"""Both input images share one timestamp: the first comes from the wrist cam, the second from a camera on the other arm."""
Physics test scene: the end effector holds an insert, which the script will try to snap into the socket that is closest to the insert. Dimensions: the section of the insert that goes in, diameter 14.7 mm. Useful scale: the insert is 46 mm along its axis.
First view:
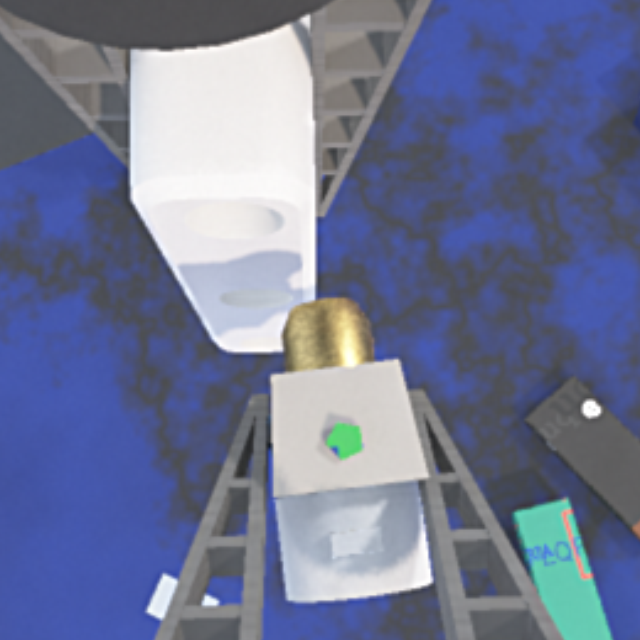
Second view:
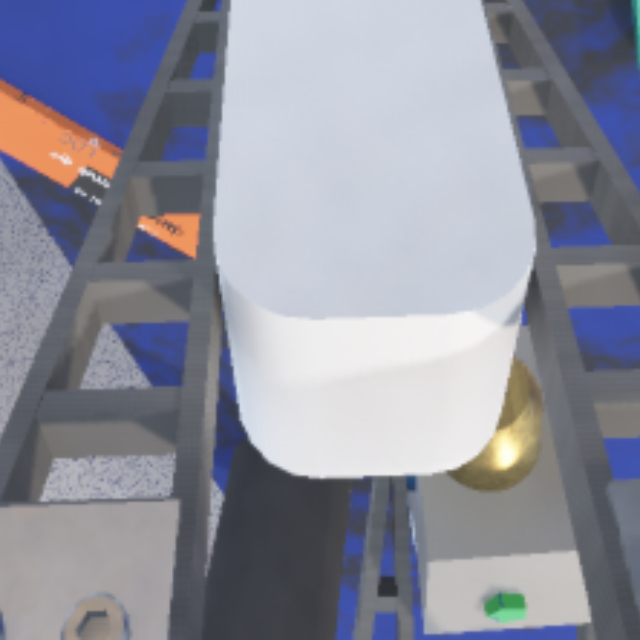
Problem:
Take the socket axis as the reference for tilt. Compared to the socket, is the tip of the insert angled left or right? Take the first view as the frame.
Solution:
Left.

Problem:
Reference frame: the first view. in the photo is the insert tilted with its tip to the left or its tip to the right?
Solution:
left

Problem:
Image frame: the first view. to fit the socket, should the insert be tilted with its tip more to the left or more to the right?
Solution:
right

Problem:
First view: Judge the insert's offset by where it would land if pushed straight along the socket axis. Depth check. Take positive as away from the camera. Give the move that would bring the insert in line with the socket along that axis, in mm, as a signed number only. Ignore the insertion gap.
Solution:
-4

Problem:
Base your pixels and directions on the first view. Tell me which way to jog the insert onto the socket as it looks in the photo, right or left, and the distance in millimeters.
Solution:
Left, 14 millimeters

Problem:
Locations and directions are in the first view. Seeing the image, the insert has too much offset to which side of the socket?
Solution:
The right

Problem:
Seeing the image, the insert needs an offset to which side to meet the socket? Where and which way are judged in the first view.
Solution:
The left
